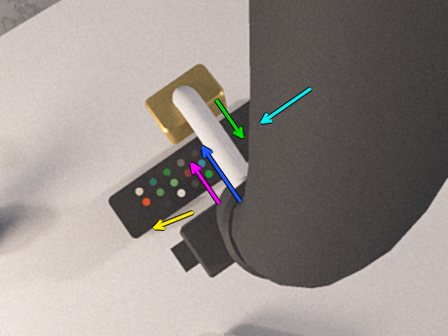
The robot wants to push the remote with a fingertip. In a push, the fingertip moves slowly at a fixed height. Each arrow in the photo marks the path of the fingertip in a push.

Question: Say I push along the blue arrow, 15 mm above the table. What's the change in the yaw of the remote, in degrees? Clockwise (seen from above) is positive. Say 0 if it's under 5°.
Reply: -23
